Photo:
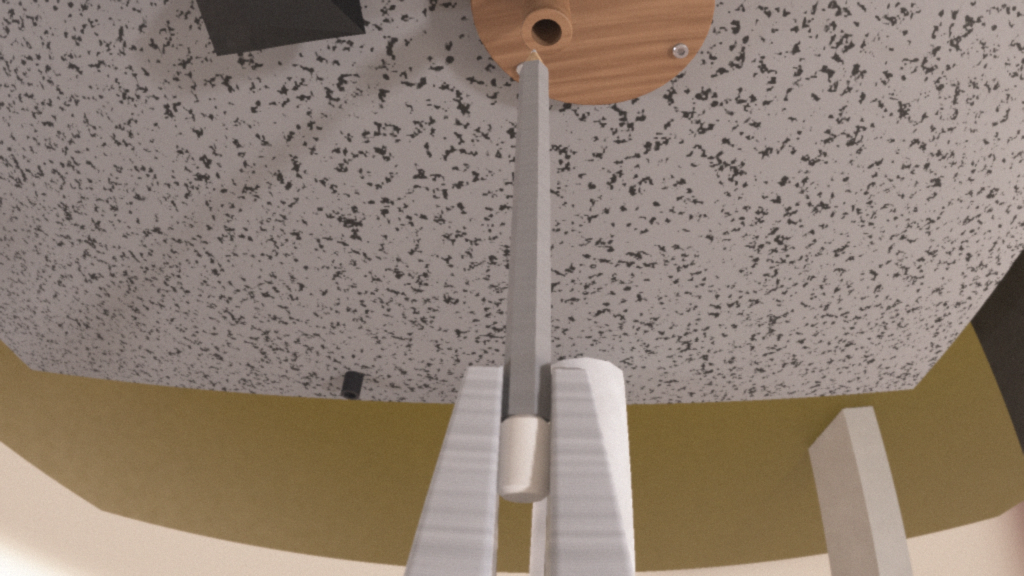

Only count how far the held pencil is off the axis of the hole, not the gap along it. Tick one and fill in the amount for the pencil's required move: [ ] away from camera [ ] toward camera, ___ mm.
Toward camera, 5 mm

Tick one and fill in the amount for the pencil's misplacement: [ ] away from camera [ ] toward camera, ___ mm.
Away from camera, 5 mm

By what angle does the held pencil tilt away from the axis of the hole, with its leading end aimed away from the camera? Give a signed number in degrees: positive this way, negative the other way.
-4

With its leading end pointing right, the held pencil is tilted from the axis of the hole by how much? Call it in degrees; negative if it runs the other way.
0

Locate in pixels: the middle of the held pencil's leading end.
(534, 50)

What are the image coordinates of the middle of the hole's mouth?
(546, 32)

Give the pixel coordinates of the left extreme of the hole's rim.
(531, 32)

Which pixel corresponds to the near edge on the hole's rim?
(546, 18)

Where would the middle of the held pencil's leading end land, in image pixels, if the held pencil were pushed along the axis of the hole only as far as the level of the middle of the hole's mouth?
(534, 44)
